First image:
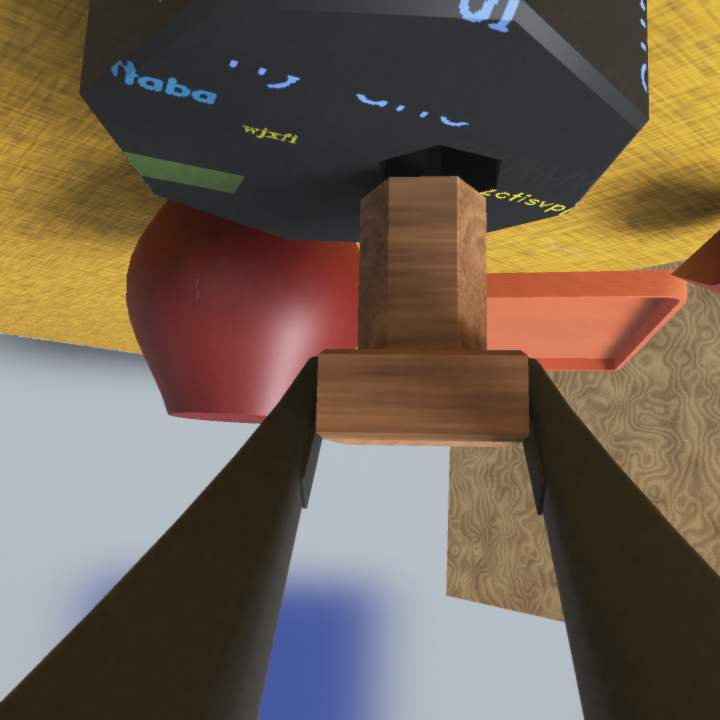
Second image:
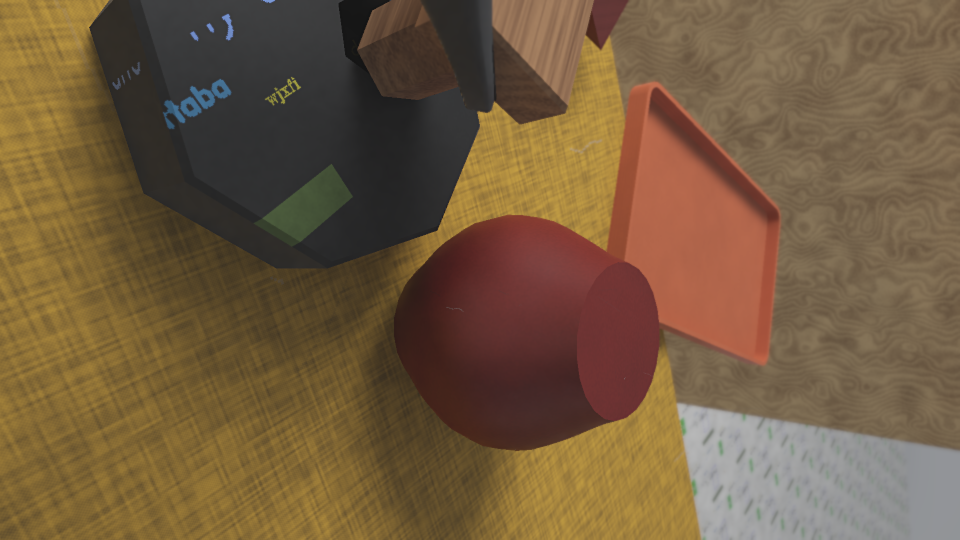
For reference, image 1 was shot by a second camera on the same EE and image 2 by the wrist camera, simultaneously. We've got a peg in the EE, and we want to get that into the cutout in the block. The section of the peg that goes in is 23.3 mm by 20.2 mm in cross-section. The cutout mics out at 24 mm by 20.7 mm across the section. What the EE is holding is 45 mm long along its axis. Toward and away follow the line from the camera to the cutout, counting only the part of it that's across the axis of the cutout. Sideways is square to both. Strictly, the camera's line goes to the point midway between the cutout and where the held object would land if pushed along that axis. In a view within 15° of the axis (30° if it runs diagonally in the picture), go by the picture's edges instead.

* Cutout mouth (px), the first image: (439, 175)
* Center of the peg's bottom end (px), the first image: (422, 199)
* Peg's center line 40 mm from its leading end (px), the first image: (421, 413)
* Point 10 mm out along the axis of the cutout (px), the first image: (438, 229)
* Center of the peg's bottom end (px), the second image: (396, 56)
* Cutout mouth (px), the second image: (377, 35)
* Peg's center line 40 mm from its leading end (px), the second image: (520, 3)
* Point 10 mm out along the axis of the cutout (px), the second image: (403, 23)
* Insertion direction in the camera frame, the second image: [-0.72, 0.00, 0.70]
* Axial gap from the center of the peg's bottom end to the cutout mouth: 2.2 mm
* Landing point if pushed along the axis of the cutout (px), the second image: (390, 59)
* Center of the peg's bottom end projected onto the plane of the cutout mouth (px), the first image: (423, 187)
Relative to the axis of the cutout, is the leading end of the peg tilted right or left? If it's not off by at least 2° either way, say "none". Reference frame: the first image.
none
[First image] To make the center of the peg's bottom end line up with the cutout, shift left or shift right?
Right
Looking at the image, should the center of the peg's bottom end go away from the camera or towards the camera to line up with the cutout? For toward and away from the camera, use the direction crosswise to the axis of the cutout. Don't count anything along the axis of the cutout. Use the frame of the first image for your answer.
Towards
